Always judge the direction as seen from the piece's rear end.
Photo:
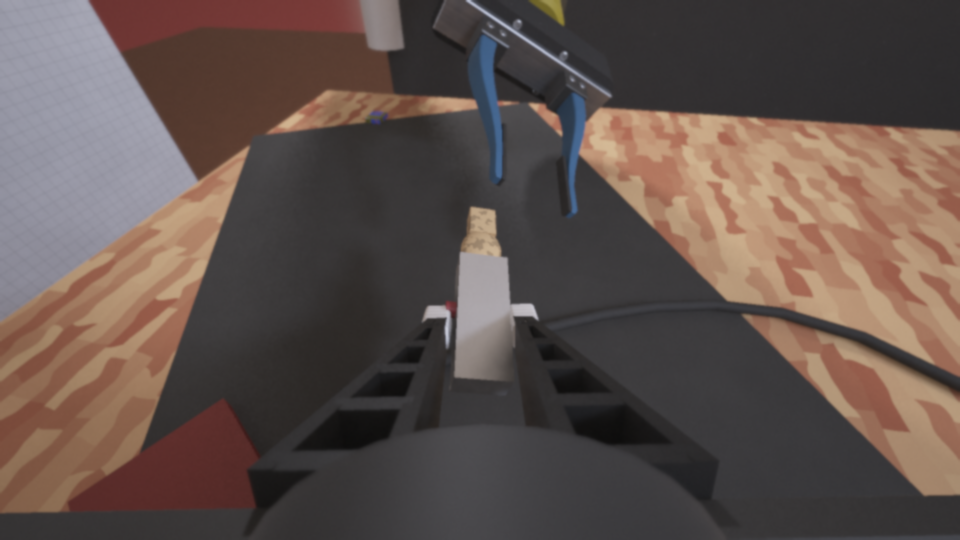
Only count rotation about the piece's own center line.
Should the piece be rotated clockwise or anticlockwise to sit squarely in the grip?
anticlockwise
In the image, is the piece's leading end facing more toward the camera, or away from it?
away
